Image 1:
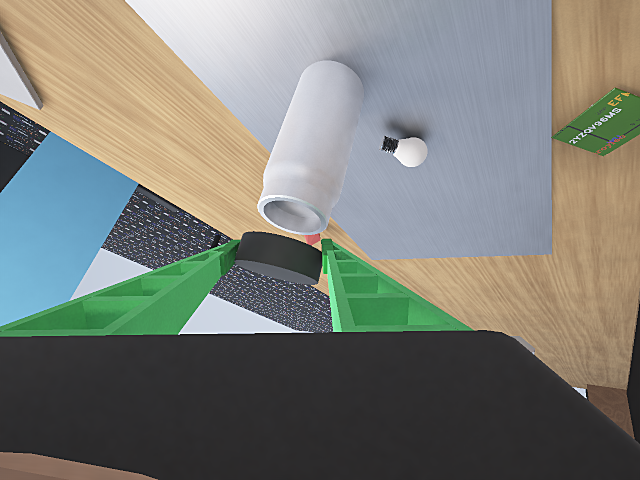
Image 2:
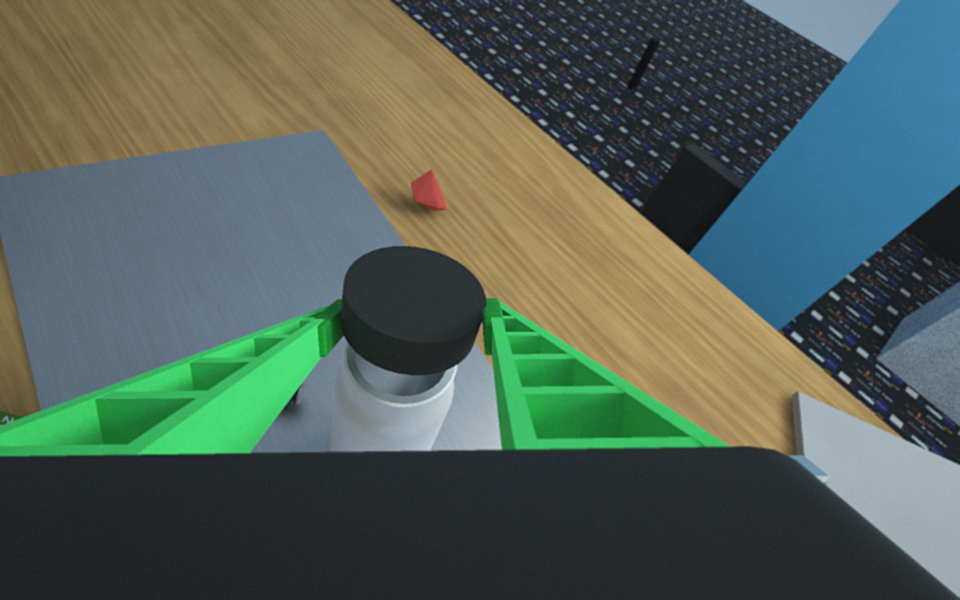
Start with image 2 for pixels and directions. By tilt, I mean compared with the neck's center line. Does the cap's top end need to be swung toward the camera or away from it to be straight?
The top end needs to be swung toward the camera.
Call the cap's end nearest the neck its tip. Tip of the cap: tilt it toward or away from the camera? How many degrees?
Away, 9°
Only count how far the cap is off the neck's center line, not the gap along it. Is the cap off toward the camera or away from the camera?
away from the camera
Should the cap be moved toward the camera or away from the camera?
toward the camera
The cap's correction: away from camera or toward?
Toward the camera.
